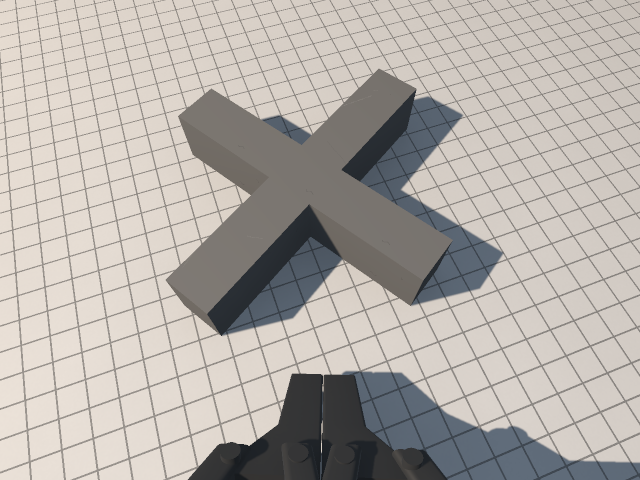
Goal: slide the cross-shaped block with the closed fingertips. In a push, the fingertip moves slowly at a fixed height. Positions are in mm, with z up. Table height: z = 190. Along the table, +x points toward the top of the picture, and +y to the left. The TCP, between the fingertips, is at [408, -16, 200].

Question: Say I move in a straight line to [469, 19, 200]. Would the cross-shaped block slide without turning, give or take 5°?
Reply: No
